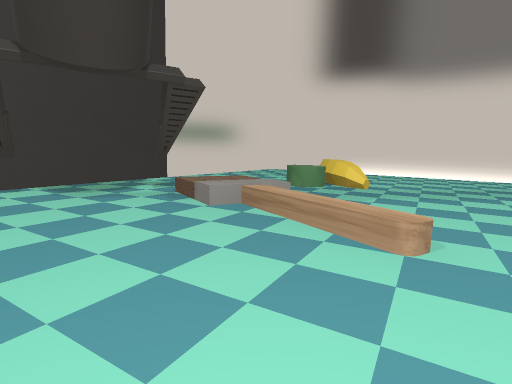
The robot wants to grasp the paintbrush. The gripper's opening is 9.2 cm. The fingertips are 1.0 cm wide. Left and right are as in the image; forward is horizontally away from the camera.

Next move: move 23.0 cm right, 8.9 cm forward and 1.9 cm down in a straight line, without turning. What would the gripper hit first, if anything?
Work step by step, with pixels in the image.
Path of the gripper's tip: (92, 155) to (356, 178)
Height above the table: 2.9 cm to 1.0 cm
After 13.6 cm, a finger hits the plastic cylinder at (302, 166).
Answer: The plastic cylinder
